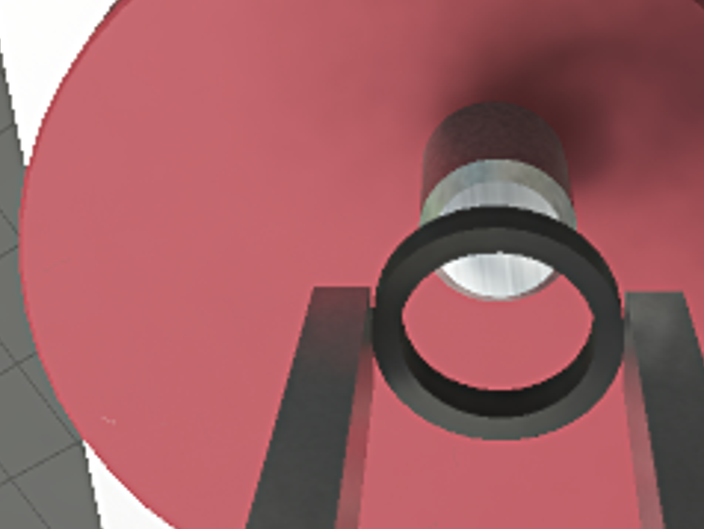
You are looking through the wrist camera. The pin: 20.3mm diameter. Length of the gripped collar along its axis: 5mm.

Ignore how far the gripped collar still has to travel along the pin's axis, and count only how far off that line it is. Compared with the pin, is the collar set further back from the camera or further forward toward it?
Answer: Further forward
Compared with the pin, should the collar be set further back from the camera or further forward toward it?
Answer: Further back
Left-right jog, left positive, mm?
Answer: -1 mm
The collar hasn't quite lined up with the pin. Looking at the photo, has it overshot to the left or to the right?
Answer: It has overshot to the left.
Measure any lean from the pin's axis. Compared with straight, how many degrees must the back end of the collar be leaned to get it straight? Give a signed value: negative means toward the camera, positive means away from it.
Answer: -4°
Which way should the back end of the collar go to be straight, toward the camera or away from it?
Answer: Toward the camera, by 4°.
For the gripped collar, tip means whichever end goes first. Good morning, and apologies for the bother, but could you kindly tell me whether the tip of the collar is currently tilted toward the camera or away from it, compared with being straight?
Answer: Toward
